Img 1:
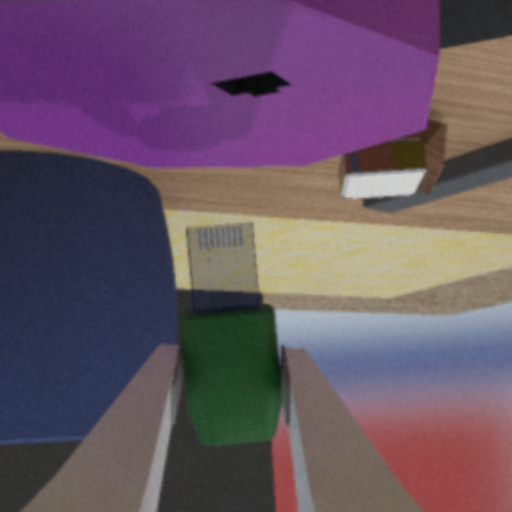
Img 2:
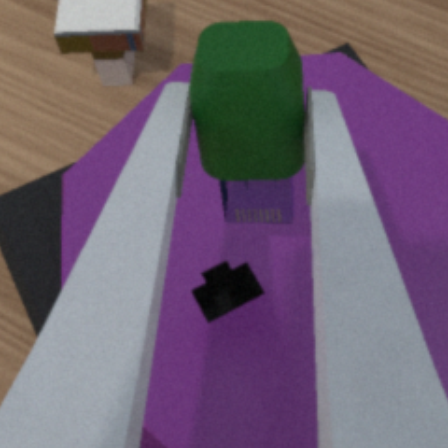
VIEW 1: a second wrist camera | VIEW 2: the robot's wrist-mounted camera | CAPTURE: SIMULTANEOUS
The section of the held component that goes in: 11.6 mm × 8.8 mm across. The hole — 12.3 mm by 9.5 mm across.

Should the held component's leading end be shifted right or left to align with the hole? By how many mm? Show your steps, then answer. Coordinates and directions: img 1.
Tip at x=219, y=224, hole at x=251, y=84
Gap along the axis ≈ 23.8 mm
Pushed straight in, it lands at x=223, y=94
Its miss has a component of 27.2 px left
Scale that way ≈ 5.65 px/mm
Offset = 27.2 / 5.65 = 4.8 mm
=> Right, 4.8 mm

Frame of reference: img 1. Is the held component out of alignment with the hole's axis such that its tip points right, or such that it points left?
Left

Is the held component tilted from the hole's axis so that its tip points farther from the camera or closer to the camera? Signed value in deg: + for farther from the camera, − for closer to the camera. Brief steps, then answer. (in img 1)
If it were straight, the held component would be seen about 79° from end-on
It's seen about 90° from end-on
Its back end leans 90 - 79 = 11° farther from the camera, so its tip points closer to the camera
=> -11

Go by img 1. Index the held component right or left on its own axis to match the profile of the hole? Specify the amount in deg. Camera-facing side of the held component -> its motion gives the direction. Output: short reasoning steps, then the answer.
Across its tip, its midline runs from x=186, y=227 to x=252, y=221
Matched to the hole, that would run from x=192, y=227 to x=247, y=222
So it's rolled about 32° right
=> Left, 32°

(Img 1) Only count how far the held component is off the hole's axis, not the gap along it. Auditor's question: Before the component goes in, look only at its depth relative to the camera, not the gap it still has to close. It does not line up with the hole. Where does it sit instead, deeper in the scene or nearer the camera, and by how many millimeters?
Deeper in the scene, 5.9 mm

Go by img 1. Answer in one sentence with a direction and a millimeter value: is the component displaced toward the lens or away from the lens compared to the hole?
It is displaced 5.9 mm away from the lens.
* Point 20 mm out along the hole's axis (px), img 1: x=248, y=197
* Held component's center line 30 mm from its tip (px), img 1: x=234, y=393
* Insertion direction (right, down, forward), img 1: [0.03, -0.99, 0.15]
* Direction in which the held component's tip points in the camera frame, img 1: [-0.09, -0.99, -0.05]
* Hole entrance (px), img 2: x=227, y=291
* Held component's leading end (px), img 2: x=260, y=208
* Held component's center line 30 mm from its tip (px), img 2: x=246, y=83
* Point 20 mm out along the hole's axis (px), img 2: x=229, y=247
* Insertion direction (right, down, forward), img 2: [-0.05, 0.59, 0.80]
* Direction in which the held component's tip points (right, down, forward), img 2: [0.07, 0.74, 0.67]
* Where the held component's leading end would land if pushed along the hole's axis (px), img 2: x=254, y=264
